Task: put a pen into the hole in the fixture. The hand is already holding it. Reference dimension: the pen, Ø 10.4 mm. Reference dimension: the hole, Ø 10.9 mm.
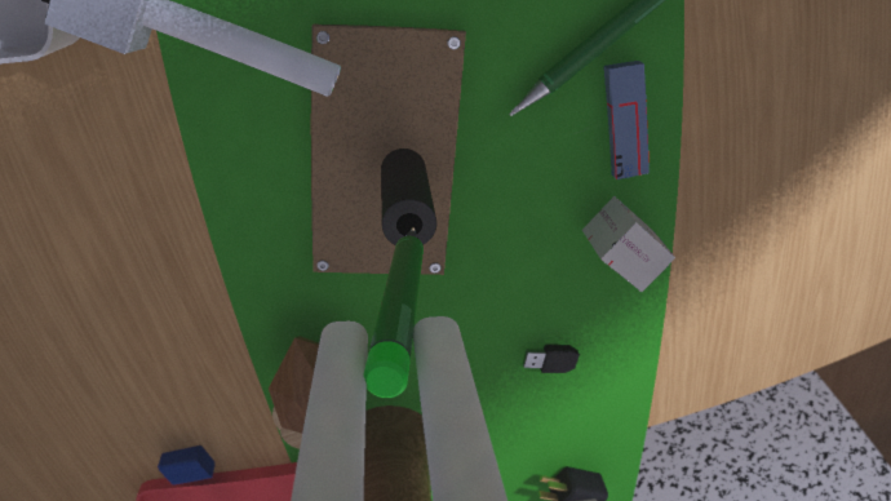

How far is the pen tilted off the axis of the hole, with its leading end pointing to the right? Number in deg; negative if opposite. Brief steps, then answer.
Leading end at (413,229)
50 mm back along its center line: (403,278)
If it were straight, that would be at (421,299)
The difference has a component of 15.3 px to the left
At about 3.08 px/mm, that's 15.3 / 3.08 = 5.0 mm
Its back end leans asin(5.0 / 50) = 6° that way, so its leading end points to the right
Final answer: 6

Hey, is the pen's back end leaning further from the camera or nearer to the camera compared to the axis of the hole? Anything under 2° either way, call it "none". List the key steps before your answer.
If it were straight, the pen would be seen about 28° from end-on
It's seen about 19° from end-on
Its back end leans 28 - 19 = 9° nearer to the camera, so its leading end points further from the camera
Final answer: Nearer
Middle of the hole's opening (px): (409,225)
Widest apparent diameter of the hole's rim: 27 px
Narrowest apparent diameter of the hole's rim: 24 px
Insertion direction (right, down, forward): [-0.09, -0.45, 0.89]
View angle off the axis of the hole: 27°
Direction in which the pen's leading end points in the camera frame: [0.03, -0.30, 0.95]
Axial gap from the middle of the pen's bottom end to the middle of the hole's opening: 5.2 mm
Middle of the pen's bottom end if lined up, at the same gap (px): (410,230)
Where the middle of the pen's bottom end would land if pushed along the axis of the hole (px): (412,223)
